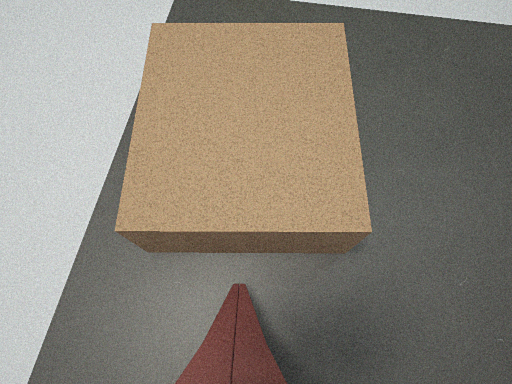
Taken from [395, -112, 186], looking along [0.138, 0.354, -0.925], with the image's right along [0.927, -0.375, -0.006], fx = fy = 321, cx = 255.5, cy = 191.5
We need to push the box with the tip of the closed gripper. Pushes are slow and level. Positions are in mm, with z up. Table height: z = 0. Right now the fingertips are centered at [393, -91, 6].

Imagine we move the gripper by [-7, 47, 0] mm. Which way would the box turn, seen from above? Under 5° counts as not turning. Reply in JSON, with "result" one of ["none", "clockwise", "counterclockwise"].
{"result": "clockwise"}

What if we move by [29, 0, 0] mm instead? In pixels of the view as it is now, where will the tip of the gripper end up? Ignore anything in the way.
[289, 265]

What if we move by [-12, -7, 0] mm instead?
[222, 308]

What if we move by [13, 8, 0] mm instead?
[256, 263]
